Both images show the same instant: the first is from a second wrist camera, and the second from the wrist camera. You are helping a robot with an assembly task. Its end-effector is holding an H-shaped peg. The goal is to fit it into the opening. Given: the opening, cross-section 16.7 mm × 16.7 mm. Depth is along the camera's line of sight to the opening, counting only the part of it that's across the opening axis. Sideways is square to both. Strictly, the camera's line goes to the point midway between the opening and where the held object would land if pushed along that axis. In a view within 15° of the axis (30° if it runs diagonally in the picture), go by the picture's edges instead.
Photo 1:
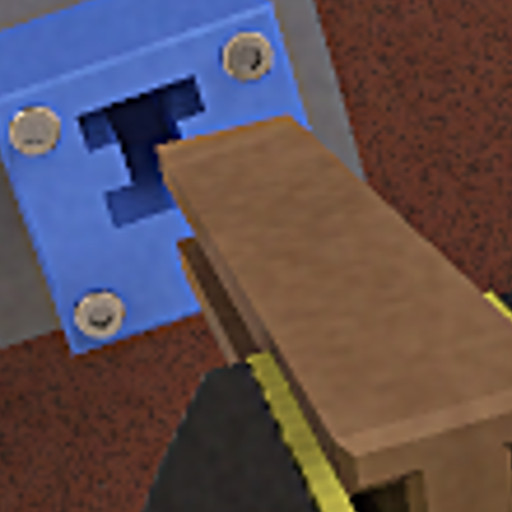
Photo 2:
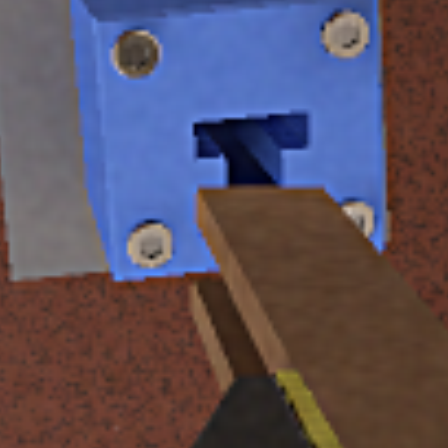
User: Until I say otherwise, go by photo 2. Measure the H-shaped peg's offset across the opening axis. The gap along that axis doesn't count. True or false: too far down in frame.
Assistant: True
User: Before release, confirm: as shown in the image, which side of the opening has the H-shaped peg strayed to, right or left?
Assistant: Left
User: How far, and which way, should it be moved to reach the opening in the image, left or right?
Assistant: 5.8 mm right
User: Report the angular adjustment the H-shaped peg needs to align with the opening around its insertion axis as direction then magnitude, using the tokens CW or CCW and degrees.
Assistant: CCW 6
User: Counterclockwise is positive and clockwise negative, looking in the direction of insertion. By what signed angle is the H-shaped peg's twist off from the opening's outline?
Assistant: -6°
